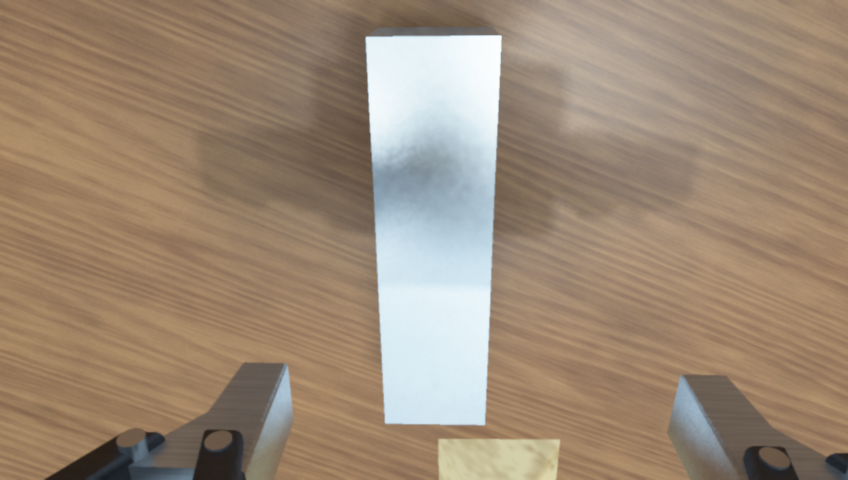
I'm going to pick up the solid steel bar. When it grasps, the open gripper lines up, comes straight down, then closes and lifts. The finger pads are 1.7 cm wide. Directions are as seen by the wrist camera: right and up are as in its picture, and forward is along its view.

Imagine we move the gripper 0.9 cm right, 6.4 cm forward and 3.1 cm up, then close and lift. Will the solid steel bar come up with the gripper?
Yes
